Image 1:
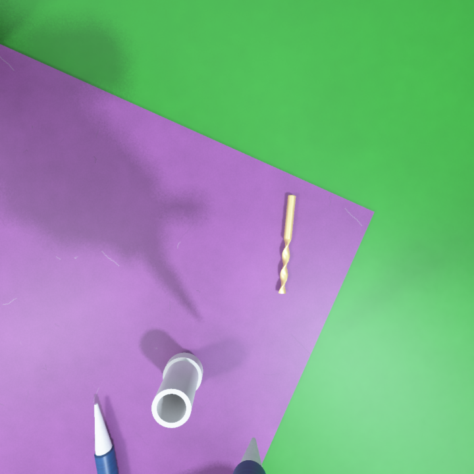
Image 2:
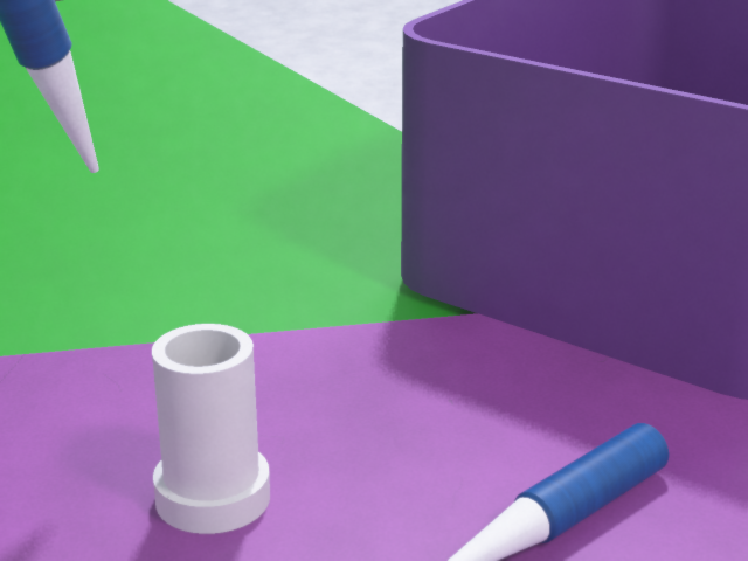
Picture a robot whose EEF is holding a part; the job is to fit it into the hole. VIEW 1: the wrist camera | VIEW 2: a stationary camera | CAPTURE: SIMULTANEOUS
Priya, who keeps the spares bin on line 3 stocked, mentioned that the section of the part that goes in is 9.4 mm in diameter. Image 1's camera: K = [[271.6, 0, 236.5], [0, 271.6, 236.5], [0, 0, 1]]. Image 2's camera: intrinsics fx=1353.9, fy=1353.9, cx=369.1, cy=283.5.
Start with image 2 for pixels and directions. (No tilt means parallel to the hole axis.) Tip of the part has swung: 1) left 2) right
2

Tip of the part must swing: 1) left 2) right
1

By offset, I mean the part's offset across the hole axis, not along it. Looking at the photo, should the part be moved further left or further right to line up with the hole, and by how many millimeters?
Further right, 18.4 mm

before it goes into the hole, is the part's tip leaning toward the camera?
no

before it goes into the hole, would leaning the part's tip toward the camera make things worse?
no

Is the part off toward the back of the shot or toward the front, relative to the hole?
Toward the back

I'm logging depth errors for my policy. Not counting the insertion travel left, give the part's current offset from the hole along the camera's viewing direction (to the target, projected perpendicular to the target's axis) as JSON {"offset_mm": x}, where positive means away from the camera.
{"offset_mm": 34.8}

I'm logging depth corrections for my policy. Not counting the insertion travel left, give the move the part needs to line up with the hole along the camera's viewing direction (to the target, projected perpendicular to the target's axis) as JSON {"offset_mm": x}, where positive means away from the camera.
{"offset_mm": -34.8}
